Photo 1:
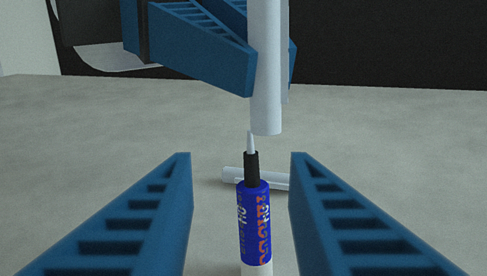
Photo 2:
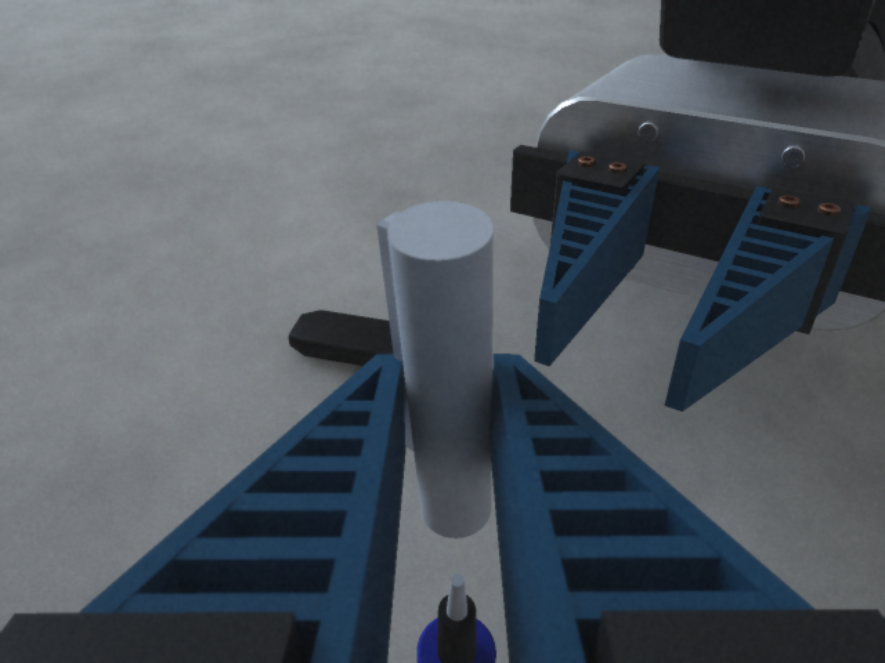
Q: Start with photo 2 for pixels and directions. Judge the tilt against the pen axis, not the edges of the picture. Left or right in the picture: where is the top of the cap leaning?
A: Left

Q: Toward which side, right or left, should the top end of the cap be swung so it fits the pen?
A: right

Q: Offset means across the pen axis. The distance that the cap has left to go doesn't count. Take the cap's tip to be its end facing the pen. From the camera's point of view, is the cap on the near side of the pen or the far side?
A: The far side.
